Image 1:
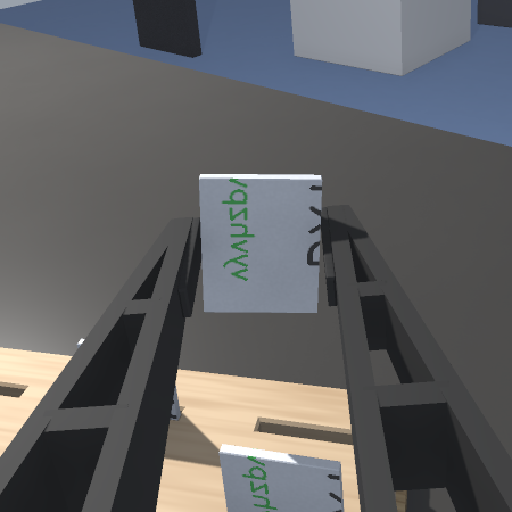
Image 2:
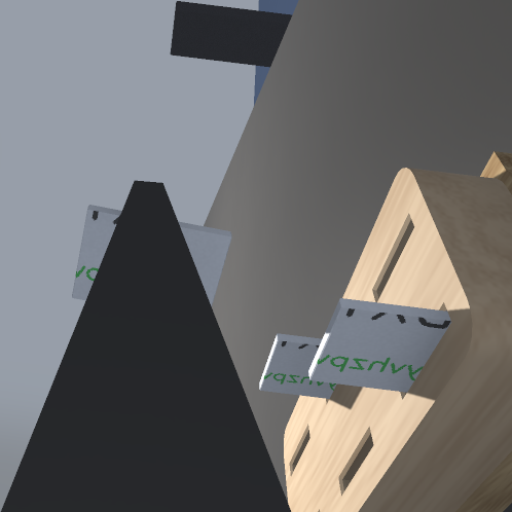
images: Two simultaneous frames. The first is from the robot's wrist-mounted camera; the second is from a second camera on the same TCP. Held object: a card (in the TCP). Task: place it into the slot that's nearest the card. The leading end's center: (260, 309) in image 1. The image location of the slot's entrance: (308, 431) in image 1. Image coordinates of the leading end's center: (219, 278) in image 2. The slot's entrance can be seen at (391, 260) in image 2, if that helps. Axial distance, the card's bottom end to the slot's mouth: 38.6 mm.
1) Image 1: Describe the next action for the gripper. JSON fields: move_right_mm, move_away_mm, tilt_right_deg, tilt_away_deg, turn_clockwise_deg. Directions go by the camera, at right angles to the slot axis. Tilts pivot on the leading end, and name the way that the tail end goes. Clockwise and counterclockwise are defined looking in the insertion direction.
{"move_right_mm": 8.1, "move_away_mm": 3.2, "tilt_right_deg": -5, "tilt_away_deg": 2, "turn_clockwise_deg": 13}
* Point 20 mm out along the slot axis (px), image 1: (303, 364)
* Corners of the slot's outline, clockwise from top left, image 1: (260, 419), (361, 433), (360, 444), (256, 429)
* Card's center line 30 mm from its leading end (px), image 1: (260, 185)
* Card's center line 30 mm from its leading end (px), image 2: (88, 254)
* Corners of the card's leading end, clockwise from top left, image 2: (231, 231), (232, 237), (207, 322), (206, 316)
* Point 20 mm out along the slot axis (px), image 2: (304, 249)
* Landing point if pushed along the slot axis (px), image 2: (388, 299)
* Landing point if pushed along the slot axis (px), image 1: (275, 447)

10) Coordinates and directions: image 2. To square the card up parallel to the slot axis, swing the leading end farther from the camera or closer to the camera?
Closer

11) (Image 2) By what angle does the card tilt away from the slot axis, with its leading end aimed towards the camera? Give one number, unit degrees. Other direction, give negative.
-4
